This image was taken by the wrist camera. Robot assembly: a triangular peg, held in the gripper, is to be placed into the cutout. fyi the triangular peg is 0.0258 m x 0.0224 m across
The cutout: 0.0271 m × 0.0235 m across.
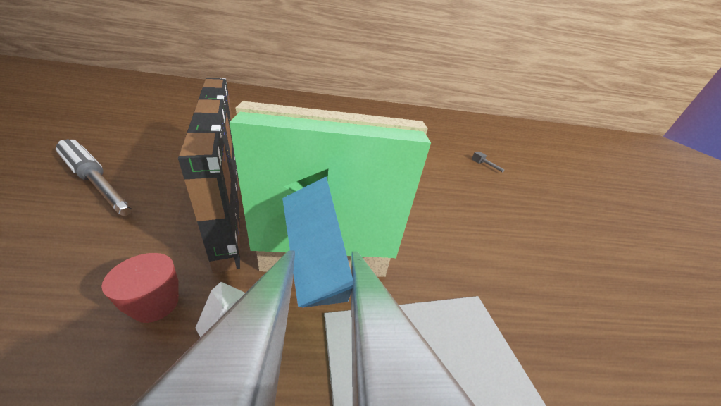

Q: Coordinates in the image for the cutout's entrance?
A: (312, 188)
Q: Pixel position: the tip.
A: (311, 192)
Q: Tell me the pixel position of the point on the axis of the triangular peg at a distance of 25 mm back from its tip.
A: (320, 234)
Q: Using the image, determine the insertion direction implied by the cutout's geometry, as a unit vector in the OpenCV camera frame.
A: [-0.05, -0.59, 0.80]
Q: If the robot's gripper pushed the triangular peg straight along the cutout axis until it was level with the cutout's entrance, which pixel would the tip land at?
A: (312, 185)
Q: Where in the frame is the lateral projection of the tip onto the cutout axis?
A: (311, 195)
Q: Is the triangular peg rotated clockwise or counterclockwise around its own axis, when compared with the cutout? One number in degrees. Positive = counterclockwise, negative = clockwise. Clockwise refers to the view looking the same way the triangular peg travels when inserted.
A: +4
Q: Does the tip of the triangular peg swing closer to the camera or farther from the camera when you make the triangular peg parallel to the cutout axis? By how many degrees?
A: 18 deg farther
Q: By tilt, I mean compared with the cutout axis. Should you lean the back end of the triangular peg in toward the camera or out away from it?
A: toward
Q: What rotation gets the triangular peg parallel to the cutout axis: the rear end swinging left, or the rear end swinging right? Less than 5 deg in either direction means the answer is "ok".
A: left
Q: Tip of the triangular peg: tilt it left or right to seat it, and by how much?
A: Right by 18°
